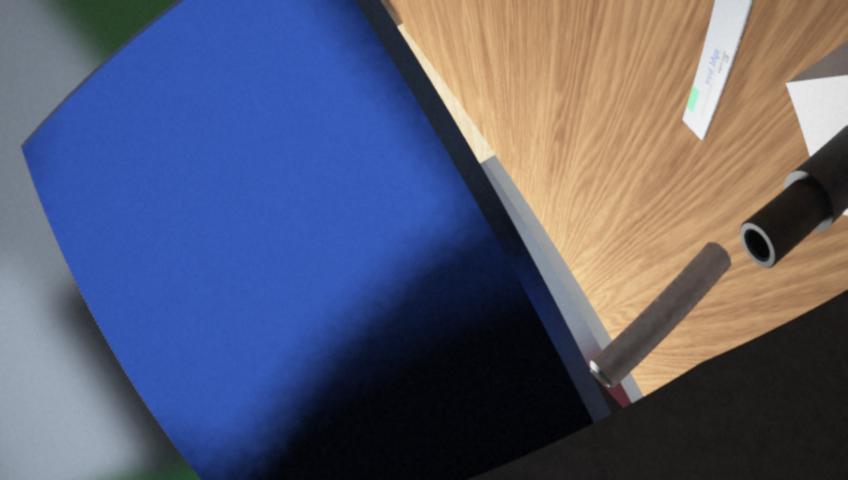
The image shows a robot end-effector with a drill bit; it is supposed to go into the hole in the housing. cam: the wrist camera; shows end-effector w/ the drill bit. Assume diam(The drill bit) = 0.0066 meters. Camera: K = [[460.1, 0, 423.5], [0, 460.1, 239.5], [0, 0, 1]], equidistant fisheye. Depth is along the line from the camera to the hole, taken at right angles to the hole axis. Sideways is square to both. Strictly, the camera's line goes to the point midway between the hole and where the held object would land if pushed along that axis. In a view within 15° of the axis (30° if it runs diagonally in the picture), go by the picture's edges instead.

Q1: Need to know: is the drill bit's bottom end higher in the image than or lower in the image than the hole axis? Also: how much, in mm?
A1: 3.5 mm higher
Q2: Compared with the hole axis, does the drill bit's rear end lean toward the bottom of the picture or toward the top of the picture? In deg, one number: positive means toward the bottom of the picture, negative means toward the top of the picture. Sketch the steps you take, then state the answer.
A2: Leading end at [720, 252]
30 mm back along its center line: [614, 363]
If it were straight, that would be at [597, 338]
The difference has a component of 30.3 px toward the bottom of the picture
At about 5.45 px/mm, that's 30.3 / 5.45 = 5.6 mm
Its rear end leans asin(5.6 / 30) = 11° that way, so its leading end points toward the top of the picture
So: 11
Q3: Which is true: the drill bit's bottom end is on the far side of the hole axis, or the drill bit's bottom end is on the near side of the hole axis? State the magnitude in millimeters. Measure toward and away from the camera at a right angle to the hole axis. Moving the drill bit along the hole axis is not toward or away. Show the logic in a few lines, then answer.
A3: Leading end at [720, 252], hole at [756, 245]
Gap along the axis ≈ 12.2 mm
Pushed straight in, it lands at [760, 221]
Its miss has a component of 16.2 px to the near side
Scale that way ≈ 2.54 px/mm
Offset = 16.2 / 2.54 = 6.4 mm
So: 6.4 mm to the near side
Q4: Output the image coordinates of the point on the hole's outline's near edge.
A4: [763, 240]
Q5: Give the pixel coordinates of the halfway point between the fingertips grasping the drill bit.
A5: [528, 417]
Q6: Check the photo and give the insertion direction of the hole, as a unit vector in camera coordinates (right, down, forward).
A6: [0.86, -0.50, -0.04]
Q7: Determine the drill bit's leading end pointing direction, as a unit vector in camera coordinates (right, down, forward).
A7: [0.75, -0.66, -0.01]
